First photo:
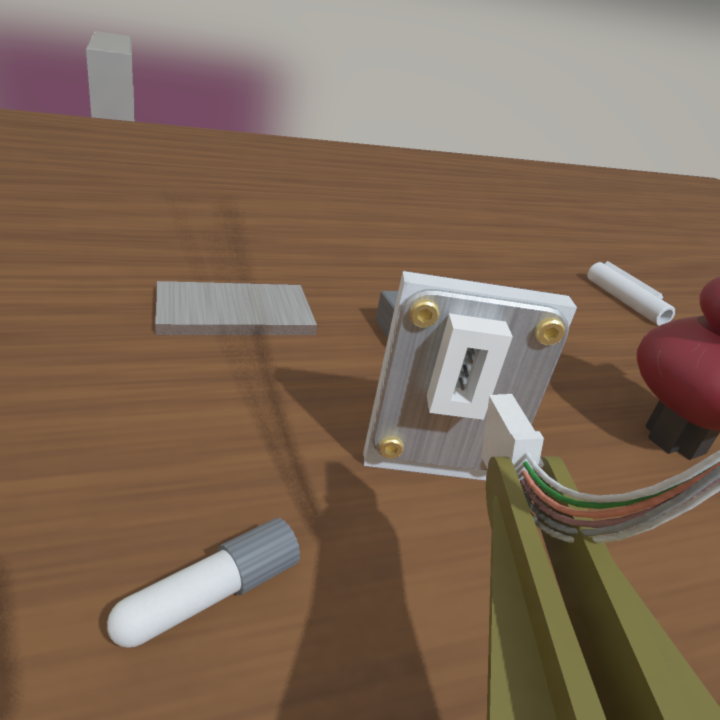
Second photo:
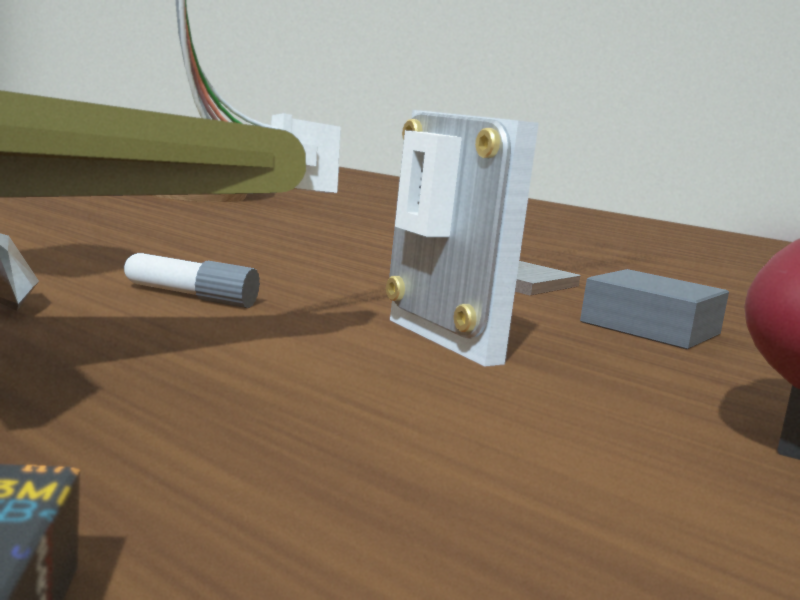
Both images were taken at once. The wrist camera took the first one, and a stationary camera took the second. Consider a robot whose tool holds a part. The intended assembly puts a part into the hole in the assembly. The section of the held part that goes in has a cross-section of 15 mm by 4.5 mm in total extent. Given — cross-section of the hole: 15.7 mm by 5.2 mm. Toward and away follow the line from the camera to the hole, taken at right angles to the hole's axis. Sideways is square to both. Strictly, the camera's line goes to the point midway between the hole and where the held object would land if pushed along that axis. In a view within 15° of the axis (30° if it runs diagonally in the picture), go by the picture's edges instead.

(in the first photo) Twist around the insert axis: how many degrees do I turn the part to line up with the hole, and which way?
9°, clockwise
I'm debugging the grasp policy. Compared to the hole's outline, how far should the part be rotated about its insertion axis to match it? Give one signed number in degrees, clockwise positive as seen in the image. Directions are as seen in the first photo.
9°
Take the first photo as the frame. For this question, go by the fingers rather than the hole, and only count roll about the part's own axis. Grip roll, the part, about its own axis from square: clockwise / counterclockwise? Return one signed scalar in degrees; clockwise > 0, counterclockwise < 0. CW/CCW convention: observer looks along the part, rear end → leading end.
0
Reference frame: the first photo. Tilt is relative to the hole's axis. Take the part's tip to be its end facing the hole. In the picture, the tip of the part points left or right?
left
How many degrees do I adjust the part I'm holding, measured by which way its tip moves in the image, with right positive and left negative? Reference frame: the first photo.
6°
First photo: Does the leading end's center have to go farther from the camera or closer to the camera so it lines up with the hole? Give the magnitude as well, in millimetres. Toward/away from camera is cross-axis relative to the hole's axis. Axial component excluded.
farther, 3.6 mm
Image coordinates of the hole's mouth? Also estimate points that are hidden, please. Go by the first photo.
(469, 376)
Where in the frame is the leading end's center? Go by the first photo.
(495, 425)
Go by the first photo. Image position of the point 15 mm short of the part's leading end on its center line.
(521, 474)
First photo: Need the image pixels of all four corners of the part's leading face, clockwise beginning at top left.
(488, 394), (511, 393), (502, 453), (481, 455)
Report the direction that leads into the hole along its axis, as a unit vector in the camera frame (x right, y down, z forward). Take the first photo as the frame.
[0.00, -0.53, 0.85]
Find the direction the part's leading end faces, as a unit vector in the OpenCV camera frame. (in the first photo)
[-0.10, -0.48, 0.87]
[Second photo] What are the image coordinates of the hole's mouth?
(415, 182)
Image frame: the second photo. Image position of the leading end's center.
(334, 160)
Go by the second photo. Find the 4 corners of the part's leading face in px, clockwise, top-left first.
(330, 128), (341, 127), (337, 192), (326, 192)
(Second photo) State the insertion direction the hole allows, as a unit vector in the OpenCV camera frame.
[0.84, -0.04, 0.55]
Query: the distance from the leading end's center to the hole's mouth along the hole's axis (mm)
23.9 mm
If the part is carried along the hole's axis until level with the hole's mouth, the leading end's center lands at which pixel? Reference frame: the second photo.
(418, 165)
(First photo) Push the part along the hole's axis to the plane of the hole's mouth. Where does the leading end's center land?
(475, 361)
